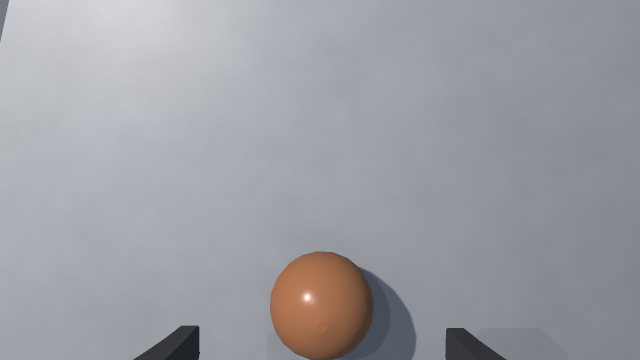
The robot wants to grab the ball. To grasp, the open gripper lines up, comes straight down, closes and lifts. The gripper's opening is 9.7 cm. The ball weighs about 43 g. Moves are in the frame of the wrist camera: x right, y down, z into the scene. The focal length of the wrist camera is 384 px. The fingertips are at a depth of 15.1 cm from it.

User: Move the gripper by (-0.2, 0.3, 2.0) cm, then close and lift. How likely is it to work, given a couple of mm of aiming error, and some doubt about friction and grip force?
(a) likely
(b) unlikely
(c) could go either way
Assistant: b

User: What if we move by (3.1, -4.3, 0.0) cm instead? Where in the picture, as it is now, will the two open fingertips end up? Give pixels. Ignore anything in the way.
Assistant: (277, 231) and (524, 233)
